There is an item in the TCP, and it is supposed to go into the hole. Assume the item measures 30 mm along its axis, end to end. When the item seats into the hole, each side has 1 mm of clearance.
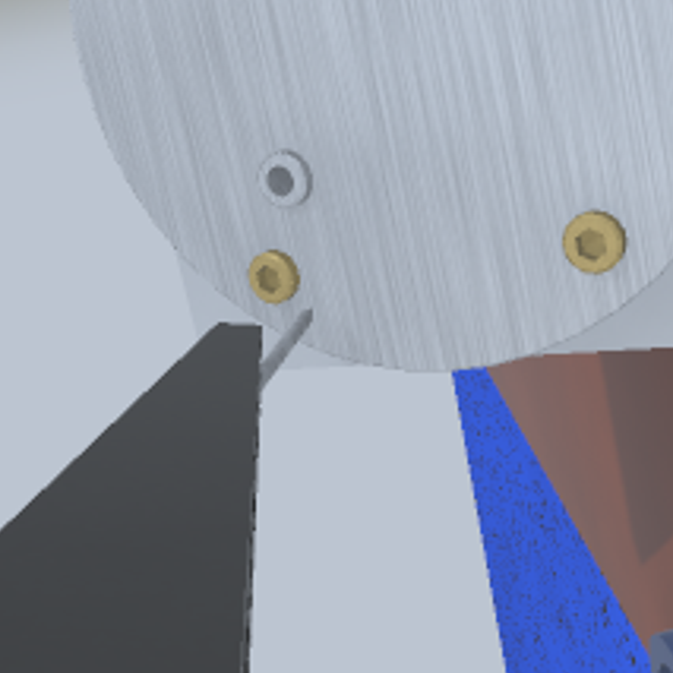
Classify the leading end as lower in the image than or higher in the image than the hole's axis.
Lower

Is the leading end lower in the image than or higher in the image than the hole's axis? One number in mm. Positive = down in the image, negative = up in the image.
+16.1
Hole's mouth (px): [280, 181]
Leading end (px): [312, 309]
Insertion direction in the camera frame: [0.46, -0.28, 0.84]
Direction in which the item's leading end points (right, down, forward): [0.21, -0.35, 0.91]

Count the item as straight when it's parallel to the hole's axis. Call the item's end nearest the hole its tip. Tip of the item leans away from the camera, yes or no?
Yes

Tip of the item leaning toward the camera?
No
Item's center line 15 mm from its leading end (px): [276, 357]
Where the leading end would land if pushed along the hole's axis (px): [319, 305]

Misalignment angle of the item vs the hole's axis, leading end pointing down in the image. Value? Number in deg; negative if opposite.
-9
